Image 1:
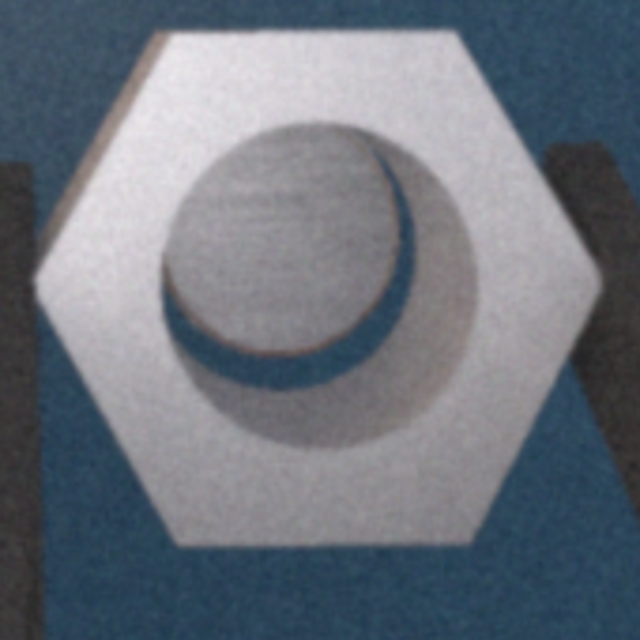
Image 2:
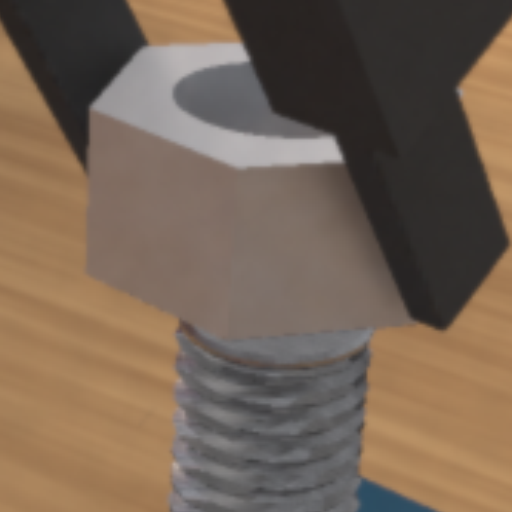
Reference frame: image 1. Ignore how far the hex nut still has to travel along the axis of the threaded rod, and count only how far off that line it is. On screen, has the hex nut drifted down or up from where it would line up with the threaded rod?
Down
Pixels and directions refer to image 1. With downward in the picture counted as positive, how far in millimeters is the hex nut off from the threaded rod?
+1 mm
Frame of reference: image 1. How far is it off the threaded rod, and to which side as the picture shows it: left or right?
1 mm to the left
